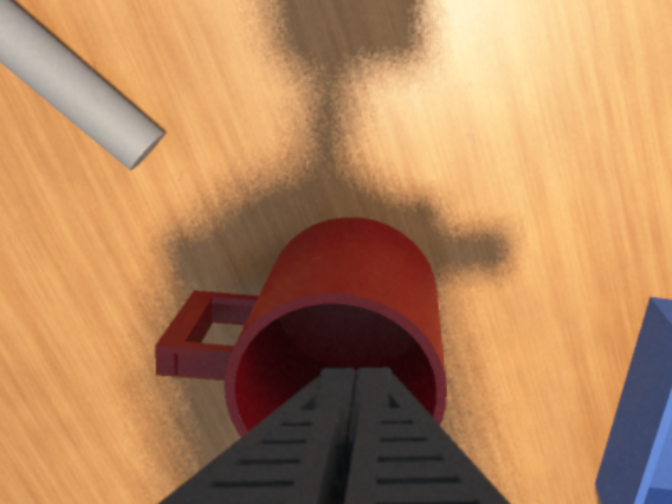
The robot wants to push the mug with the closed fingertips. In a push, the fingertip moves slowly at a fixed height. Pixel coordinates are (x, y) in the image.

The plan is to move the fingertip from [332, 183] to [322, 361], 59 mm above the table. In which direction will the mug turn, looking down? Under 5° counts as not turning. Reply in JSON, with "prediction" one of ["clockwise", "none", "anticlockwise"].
{"prediction": "none"}

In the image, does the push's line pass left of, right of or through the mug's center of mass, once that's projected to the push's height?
Through it

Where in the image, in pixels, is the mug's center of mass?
[332, 331]
